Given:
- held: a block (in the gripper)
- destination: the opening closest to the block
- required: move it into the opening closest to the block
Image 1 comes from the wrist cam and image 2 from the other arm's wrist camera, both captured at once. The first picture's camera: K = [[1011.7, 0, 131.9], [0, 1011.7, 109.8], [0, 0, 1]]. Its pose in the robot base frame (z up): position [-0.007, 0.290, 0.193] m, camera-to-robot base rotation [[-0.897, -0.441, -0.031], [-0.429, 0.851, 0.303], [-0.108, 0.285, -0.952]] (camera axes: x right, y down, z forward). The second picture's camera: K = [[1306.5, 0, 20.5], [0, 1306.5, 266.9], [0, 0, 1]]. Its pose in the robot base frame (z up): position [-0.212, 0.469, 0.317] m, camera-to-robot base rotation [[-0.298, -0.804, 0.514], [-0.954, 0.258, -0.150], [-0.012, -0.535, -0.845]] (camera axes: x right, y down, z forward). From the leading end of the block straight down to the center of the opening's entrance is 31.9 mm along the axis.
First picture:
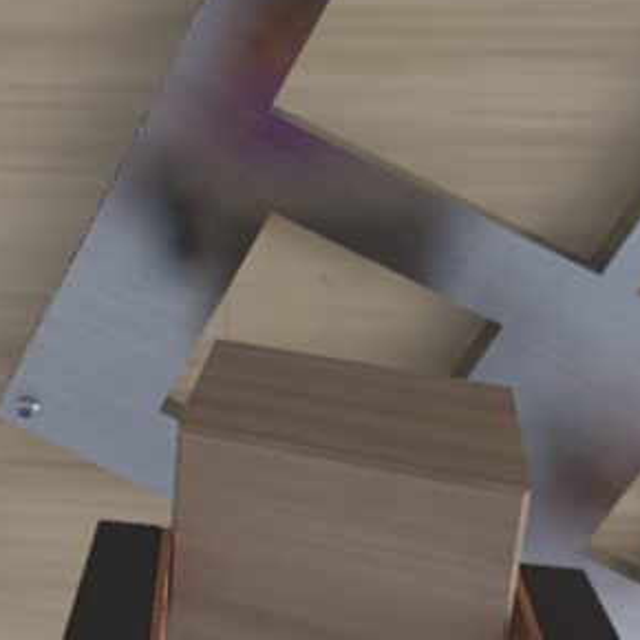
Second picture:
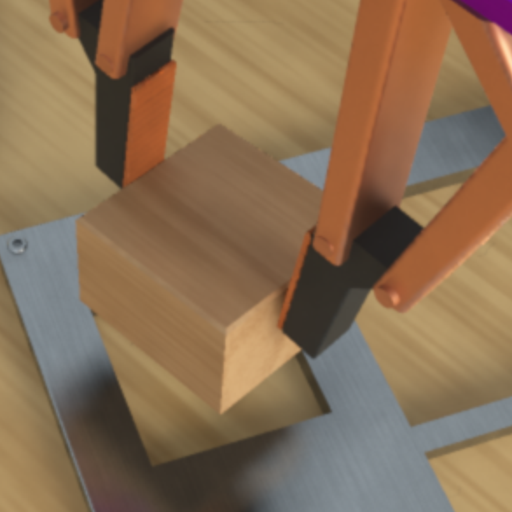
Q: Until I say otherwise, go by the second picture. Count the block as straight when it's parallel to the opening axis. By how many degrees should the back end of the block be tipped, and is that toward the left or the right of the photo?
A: 6°, toward the right.
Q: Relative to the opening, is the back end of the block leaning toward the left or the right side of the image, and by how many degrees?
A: Toward the left side, 6 degrees
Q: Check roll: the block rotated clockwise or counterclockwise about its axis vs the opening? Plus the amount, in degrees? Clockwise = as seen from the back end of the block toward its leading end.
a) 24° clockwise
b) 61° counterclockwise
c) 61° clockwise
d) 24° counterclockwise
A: d
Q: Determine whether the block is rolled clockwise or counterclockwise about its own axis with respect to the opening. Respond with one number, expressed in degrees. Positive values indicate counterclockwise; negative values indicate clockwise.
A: 24
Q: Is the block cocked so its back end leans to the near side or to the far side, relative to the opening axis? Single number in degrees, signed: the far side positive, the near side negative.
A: 8
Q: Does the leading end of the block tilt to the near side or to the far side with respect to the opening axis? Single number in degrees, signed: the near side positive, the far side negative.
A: 8
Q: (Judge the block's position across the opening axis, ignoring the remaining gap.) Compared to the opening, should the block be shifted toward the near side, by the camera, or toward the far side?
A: Toward the far side, 3.1 mm.
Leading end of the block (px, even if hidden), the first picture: (345, 487)
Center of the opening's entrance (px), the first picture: (325, 370)
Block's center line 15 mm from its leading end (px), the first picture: (338, 542)
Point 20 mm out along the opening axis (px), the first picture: (333, 429)
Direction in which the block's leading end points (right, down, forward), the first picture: [0.27, -0.21, 0.94]
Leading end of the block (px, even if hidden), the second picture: (216, 304)
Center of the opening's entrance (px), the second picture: (207, 357)
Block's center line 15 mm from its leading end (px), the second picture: (219, 262)
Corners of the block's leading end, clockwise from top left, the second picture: (85, 302), (214, 210), (351, 306), (219, 412)
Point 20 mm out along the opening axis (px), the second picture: (216, 319)
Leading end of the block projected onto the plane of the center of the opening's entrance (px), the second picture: (202, 367)
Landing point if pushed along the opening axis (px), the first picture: (330, 383)
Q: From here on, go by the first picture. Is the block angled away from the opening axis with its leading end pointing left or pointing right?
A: Right
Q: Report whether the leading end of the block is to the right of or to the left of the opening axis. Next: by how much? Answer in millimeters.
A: Right, 0.6 mm
